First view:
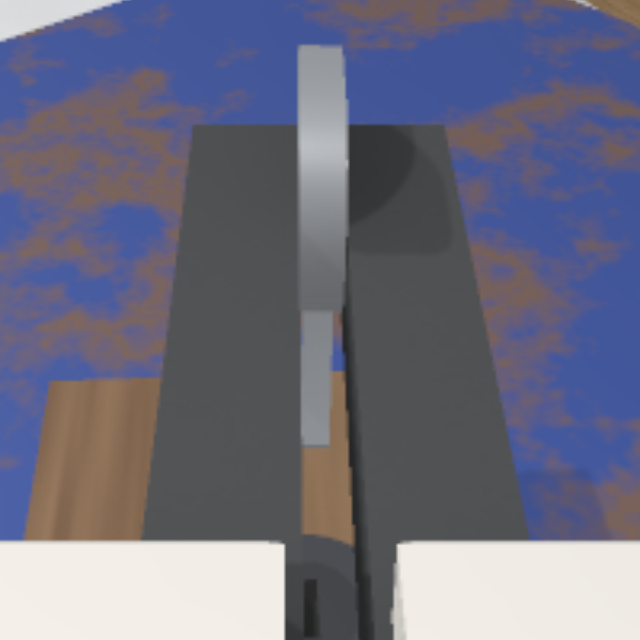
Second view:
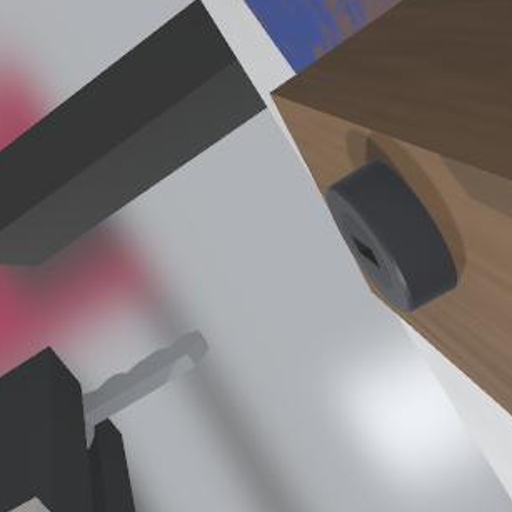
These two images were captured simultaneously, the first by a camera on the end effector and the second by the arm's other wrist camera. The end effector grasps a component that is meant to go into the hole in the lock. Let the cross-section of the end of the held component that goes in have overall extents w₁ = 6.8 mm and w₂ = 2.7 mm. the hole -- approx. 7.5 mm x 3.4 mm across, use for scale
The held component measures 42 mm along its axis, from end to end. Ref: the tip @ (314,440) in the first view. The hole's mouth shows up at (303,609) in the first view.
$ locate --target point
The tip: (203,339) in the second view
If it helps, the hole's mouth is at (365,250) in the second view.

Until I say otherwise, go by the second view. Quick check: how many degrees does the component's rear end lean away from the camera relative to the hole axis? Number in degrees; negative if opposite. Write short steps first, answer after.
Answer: If it were straight, the component would be seen about 94° from end-on
It's seen about 93° from end-on
Its rear end leans 94 - 93 = 1° toward the camera, so its tip points away from the camera
Answer: -1
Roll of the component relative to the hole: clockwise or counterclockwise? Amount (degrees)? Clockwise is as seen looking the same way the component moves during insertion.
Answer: Clockwise, 3 degrees
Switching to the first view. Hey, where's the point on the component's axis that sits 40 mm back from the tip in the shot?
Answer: (321,93)
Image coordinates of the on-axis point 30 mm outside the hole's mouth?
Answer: (305,408)
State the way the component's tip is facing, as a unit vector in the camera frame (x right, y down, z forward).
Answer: [0.00, 0.84, 0.54]
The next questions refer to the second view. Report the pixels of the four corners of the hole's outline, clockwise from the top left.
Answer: (350,233), (371,249), (381,269), (359,252)
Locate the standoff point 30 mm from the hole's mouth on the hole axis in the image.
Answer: (181,358)
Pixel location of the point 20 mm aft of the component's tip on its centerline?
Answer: (95,403)
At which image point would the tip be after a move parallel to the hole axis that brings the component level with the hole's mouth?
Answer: (362,245)
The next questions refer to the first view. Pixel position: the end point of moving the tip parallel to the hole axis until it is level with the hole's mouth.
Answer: (311,608)
